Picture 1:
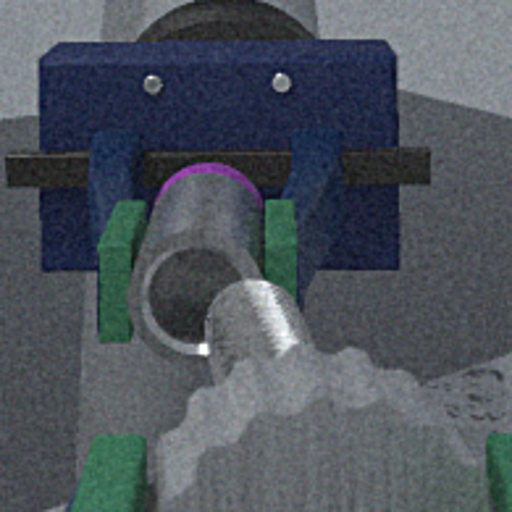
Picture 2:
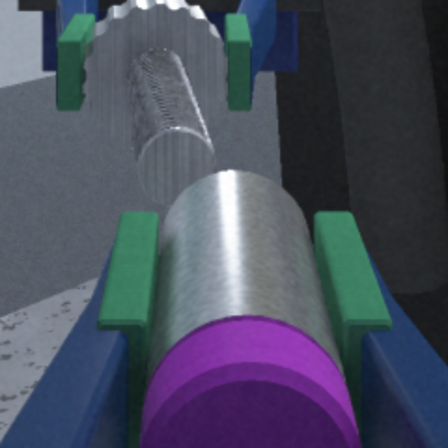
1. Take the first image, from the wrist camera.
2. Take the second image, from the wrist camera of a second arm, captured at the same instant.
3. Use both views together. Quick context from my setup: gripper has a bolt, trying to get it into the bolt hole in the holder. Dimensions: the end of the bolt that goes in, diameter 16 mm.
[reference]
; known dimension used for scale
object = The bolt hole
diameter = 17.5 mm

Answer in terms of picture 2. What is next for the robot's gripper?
Swing the bolt's back end 7° right, pivoting on its tip. Move the bolt 10.3 mm right and 3.5 mm away from the camera. Then guide it straight in.
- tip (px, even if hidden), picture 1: x=252, y=325
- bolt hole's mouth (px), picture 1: x=196, y=298
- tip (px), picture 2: x=177, y=168
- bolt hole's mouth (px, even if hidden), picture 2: x=235, y=245
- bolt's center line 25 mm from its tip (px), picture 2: x=167, y=124
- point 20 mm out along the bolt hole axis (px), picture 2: x=231, y=195
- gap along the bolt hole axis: 24.2 mm
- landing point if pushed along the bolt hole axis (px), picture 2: x=173, y=224
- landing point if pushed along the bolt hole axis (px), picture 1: x=253, y=278
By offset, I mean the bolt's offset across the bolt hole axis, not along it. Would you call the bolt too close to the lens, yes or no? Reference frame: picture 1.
Yes
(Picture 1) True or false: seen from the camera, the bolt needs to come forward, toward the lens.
False
